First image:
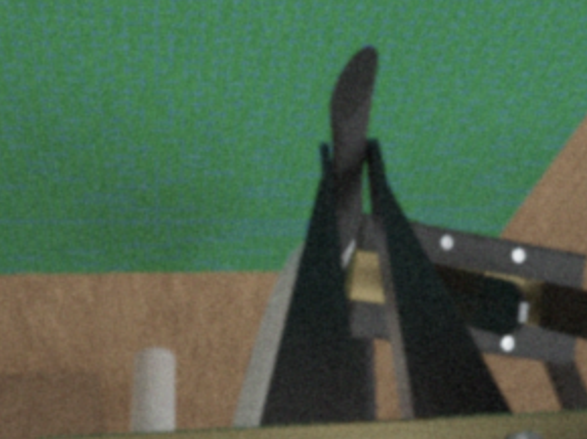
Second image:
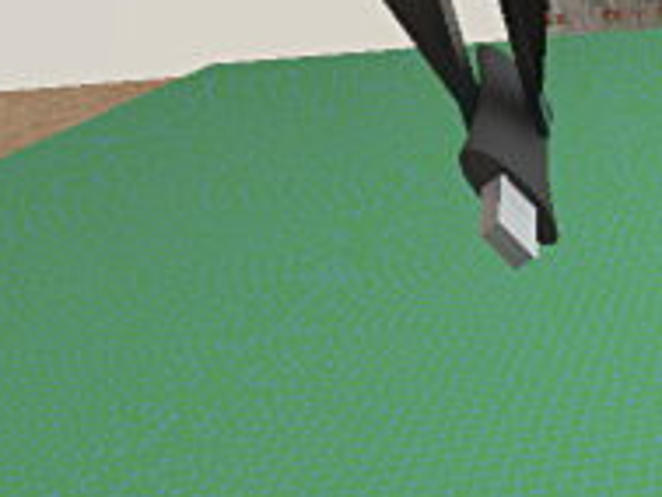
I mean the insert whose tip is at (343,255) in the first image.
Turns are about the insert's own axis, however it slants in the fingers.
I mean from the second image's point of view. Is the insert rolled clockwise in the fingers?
no
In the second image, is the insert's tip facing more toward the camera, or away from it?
toward
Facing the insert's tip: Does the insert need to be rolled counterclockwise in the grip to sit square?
no
